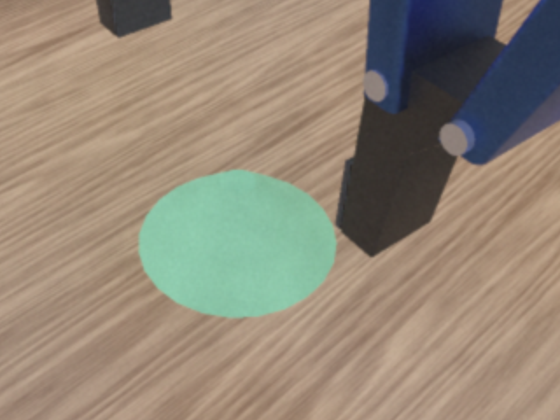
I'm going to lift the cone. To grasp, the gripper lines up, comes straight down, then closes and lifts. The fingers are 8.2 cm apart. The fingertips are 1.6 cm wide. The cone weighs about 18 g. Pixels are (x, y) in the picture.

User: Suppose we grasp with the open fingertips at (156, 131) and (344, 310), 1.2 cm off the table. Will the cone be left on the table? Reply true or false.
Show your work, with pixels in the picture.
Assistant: Way in: clear.
The fingers overlap it by 0.9 cm from their tips.
They meet a corner or a slope.
That's too steep for friction to hold.
Answer: true
